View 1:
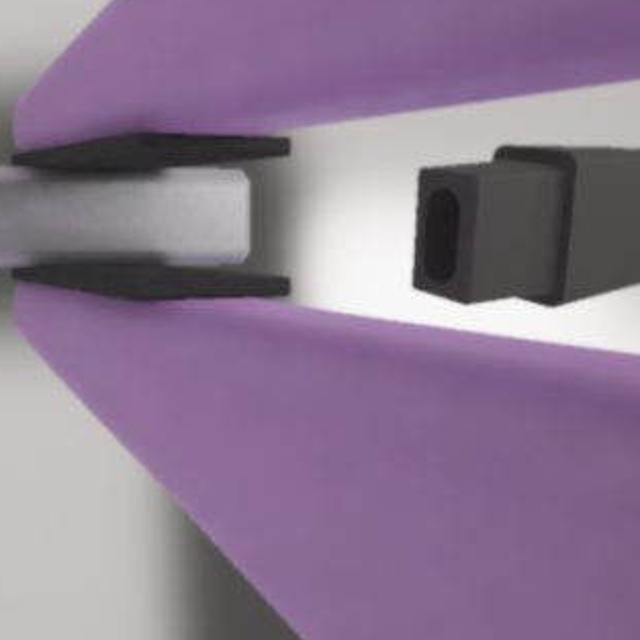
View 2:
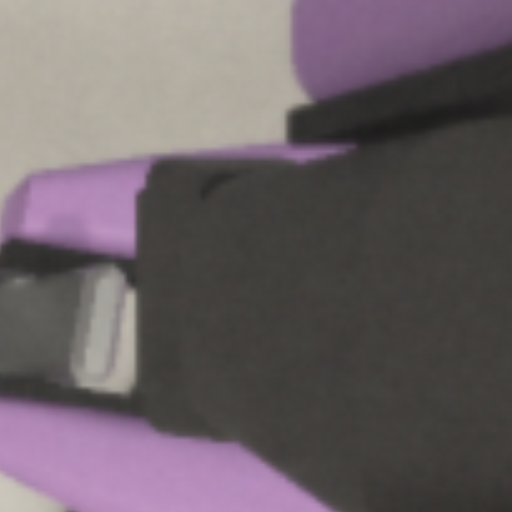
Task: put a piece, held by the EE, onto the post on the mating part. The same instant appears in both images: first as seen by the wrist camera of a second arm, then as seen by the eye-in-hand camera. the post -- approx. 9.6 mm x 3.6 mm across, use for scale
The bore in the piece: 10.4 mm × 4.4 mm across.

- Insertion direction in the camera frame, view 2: [-0.30, 0.00, 0.95]
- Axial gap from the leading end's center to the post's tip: 23 mm
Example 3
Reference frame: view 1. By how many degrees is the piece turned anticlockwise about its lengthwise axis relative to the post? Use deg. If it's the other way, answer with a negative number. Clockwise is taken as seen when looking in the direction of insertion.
+10
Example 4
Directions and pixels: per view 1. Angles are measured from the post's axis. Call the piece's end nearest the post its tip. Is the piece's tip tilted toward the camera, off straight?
Yes.
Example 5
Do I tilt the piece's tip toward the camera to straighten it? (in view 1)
No.
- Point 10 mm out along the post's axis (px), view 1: x=333, y=216
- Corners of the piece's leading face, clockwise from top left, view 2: x=136, y=187, x=252, y=188, x=251, y=391, x=135, y=392
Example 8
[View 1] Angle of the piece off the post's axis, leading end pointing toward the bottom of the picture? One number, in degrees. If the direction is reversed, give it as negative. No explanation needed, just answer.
+5
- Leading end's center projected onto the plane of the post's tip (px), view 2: x=107, y=299
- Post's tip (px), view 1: x=245, y=216
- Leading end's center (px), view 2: x=194, y=290
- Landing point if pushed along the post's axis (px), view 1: x=245, y=236
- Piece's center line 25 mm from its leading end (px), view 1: x=607, y=215
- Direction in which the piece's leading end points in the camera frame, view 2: [-0.17, -0.07, 0.98]
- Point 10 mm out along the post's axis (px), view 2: x=136, y=322
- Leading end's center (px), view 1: x=440, y=235
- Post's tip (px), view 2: x=101, y=325
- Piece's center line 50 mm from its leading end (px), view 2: x=371, y=325
